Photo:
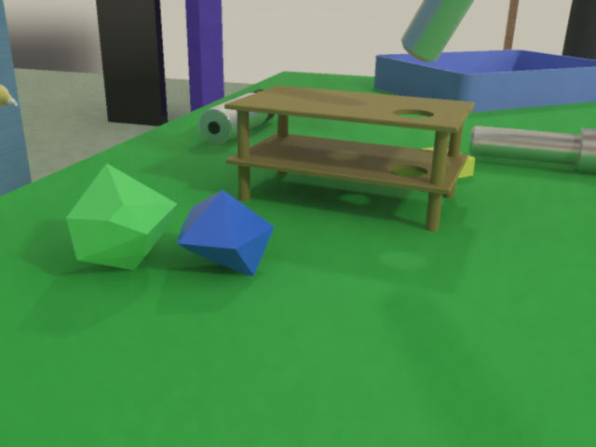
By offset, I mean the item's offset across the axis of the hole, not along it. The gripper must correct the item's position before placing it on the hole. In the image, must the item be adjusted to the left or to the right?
To the right
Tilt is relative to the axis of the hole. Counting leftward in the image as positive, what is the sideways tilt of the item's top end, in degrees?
-25.6°
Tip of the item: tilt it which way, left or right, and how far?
25.6° to the right
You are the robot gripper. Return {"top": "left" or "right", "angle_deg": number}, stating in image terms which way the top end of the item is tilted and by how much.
{"top": "right", "angle_deg": 25.6}
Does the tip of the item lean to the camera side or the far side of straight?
It leans to the far side, by 13.4°.
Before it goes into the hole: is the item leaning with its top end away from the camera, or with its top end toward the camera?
toward
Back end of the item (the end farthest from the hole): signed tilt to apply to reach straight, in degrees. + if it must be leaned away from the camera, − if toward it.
13.4°
